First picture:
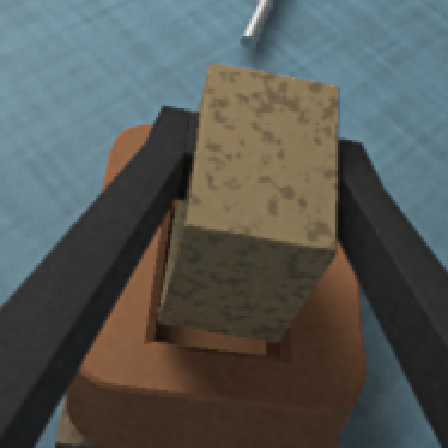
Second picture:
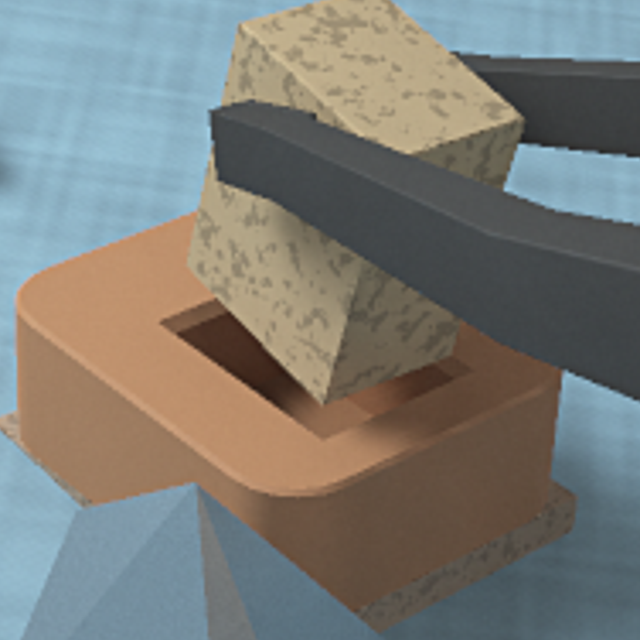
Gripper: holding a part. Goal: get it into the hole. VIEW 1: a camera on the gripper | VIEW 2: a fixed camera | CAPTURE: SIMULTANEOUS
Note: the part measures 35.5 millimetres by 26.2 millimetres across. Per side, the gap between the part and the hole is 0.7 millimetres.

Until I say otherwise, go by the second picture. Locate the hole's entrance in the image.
(314, 346)
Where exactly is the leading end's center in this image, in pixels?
(317, 312)
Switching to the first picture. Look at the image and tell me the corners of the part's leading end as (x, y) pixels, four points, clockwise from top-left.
(181, 176), (286, 195), (277, 343), (157, 323)
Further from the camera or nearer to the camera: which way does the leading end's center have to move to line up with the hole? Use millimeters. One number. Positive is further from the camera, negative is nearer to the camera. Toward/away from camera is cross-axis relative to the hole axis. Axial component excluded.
0.4
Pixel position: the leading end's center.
(226, 255)
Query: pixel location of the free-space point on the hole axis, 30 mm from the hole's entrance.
(243, 186)
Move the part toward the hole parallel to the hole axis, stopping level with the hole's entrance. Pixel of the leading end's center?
(222, 272)
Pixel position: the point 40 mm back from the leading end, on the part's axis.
(262, 167)
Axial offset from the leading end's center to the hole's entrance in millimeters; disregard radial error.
6.6 mm
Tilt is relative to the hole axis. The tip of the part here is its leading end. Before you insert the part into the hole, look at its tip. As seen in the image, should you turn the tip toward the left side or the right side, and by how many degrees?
The right side, 4 degrees
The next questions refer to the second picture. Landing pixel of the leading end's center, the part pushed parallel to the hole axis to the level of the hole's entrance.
(315, 347)
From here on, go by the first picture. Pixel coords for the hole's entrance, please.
(222, 270)
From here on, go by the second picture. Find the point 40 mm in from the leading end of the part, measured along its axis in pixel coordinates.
(372, 106)
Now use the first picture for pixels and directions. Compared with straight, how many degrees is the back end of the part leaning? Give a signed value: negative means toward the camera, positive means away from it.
-11°
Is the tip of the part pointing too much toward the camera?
No
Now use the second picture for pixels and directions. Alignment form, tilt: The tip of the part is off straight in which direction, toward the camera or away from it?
The tip is off straight by 7° away from the camera.
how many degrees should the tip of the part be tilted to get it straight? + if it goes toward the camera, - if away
+7°
